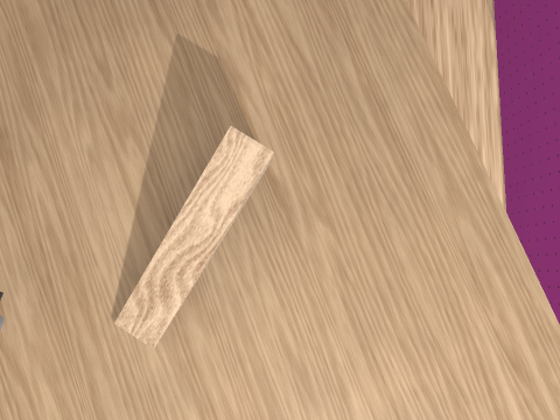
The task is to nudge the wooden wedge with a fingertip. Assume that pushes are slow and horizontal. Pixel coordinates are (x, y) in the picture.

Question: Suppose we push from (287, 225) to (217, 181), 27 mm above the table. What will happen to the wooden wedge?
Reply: It slides, and turns counterclockwise by about 20° (seen from above).
